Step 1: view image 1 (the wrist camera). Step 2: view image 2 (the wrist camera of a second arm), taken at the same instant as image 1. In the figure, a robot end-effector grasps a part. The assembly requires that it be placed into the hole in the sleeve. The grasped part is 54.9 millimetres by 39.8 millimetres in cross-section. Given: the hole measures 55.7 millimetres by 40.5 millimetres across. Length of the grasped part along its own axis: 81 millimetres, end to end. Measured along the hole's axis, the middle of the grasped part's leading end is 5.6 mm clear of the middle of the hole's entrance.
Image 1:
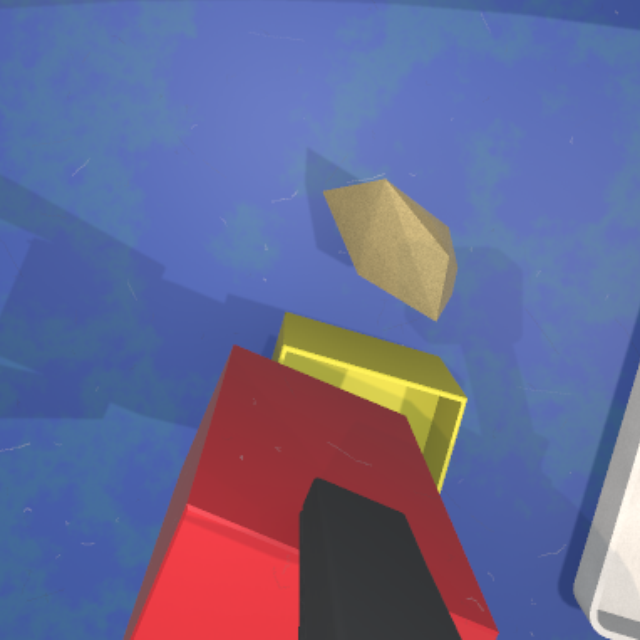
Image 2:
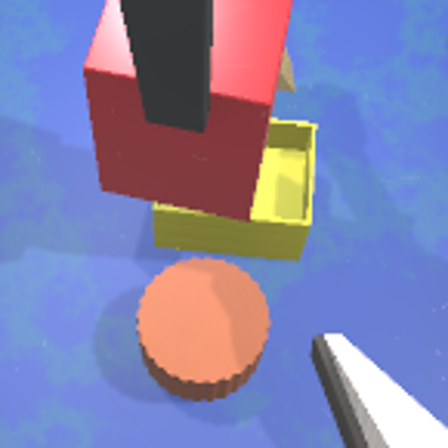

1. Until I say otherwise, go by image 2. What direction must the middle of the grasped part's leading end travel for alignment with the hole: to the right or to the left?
Right
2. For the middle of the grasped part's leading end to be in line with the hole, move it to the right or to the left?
Right
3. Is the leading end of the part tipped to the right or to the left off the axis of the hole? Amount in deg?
Left, 0.5°
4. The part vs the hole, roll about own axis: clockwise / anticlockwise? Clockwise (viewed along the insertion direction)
Clockwise
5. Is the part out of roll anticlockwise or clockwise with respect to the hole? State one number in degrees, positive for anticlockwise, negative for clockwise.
-6.5
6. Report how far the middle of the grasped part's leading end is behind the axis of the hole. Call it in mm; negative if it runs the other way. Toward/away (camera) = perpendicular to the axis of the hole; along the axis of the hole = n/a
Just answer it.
-2
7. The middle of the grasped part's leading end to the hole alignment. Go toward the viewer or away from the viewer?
Away
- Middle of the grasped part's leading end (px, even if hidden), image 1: [293, 442]
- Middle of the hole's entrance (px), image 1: [355, 441]
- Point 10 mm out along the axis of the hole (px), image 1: [359, 458]
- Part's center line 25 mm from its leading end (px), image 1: [294, 490]
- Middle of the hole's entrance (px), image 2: [236, 164]
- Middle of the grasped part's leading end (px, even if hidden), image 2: [186, 159]
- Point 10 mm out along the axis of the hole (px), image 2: [238, 152]
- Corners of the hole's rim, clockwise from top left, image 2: [169, 111], [312, 125], [307, 221], [156, 205]
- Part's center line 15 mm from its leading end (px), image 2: [187, 140]
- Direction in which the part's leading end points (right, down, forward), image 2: [0.01, 0.51, 0.86]
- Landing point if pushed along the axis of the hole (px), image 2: [186, 166]
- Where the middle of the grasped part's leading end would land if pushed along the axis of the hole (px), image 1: [293, 433]
